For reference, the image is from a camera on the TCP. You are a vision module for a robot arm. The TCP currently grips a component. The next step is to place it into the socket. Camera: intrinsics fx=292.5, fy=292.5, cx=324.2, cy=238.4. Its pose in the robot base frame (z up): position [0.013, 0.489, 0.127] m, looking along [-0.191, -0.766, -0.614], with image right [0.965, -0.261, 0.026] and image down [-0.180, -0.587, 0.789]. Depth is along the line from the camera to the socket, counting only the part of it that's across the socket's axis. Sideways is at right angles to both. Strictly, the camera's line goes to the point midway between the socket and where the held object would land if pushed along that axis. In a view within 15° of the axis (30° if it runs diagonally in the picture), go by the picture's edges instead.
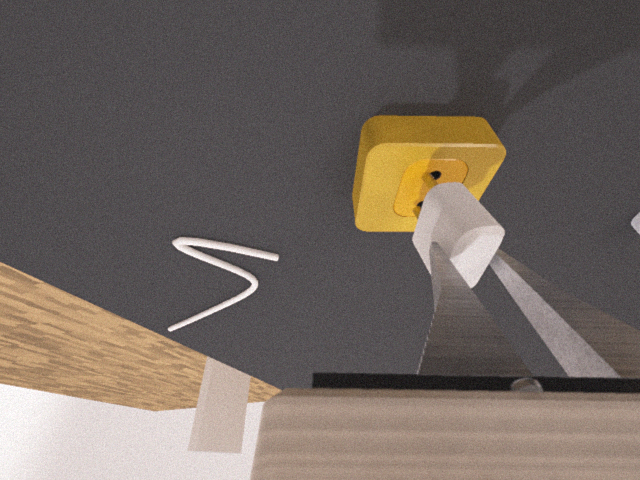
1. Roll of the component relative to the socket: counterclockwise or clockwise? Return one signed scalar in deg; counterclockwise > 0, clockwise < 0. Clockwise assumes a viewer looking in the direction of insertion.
0
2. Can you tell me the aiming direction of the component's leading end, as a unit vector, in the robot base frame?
[-0.17, -0.11, -0.98]
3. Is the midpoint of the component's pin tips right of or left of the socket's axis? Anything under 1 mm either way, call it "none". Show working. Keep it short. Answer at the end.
Leading end at (420, 193), socket at (428, 191)
Gap along the axis ≈ 1.9 mm
Pushed straight in, it lands at (419, 190)
Its miss has a component of 7.8 px left
Scale that way ≈ 2.19 px/mm
Offset = 7.8 / 2.19 = 3.6 mm
Answer: Left
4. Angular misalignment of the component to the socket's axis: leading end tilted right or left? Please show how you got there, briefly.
Leading end at (420, 193)
30 mm back along its center line: (449, 234)
If it were straight, that would be at (437, 243)
The difference has a component of 14.6 px right
At about 2.59 px/mm, that's 14.6 / 2.59 = 5.6 mm
Its back end leans asin(5.6 / 30) = 11° that way, so its leading end points left
Answer: Left
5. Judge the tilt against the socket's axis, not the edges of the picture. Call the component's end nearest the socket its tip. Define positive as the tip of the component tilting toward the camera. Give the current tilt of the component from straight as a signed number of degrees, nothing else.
-4
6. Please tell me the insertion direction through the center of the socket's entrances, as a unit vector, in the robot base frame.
[0.00, 0.00, -1.00]
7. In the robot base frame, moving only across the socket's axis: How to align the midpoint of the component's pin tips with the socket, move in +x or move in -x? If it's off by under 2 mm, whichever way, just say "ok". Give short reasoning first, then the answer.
Move right ≈ 3.5 mm, along [0.98, 0.22, 0.00]
Move away from the camera ≈ 2.3 mm, along [0.22, -0.98, 0.00]
x: 3.5 × 0.98 + 2.3 × 0.22 = 3.9 mm
Answer: +x
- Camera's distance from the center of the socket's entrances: 15.3 cm
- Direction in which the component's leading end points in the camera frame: [-0.16, -0.68, 0.72]
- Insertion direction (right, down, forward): [-0.03, -0.79, 0.61]
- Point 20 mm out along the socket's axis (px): (439, 221)
